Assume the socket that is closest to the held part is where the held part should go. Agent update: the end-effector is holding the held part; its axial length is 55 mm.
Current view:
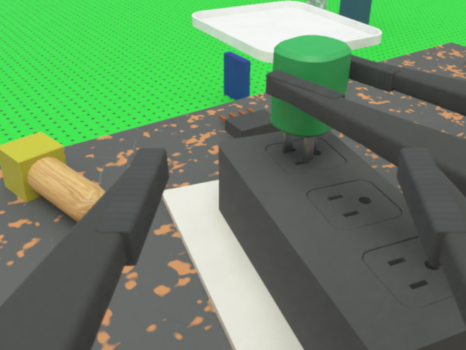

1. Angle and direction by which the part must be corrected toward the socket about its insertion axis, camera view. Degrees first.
23° clockwise

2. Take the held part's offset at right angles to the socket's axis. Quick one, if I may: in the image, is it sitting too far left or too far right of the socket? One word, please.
left

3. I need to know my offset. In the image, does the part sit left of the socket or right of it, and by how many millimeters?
Left of it, 0.7 mm
